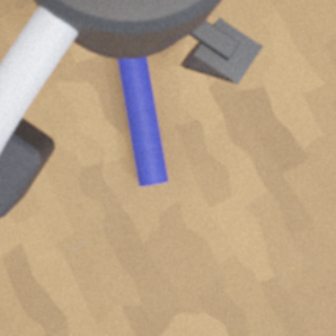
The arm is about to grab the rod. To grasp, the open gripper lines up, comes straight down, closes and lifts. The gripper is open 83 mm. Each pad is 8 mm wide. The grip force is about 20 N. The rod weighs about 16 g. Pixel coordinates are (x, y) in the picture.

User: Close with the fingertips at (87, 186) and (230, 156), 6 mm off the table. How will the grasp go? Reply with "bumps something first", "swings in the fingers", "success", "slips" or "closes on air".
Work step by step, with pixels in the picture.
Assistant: Way in: clear.
The fingers overlap it by 11 mm from their tips.
Width at the pads: 16 mm
Once gripped, the pads press on it head-on.
Weight: about 16 g
Center of mass: (141, 111), 35 mm horizontally from the middle of where it's gripped
The pads can hold that.
Answer: success
